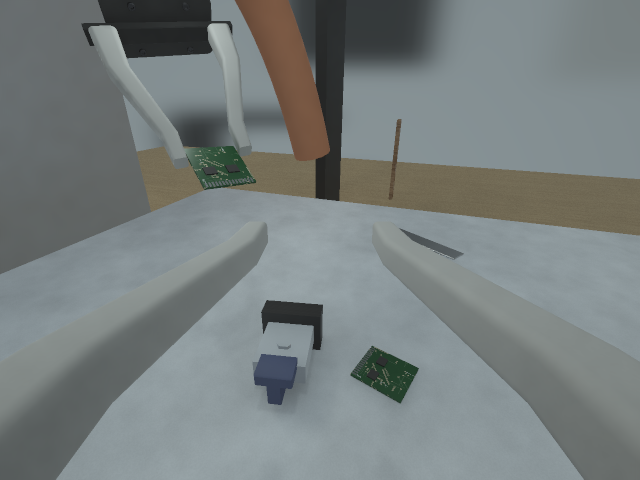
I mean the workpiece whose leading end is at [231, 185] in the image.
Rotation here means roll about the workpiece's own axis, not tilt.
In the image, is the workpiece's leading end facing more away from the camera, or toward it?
toward

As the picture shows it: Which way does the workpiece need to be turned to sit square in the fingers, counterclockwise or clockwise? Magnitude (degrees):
11° counterclockwise

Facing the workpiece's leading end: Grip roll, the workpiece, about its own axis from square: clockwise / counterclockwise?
clockwise

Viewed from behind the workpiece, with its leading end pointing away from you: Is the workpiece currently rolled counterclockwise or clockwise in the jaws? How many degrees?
11° counterclockwise
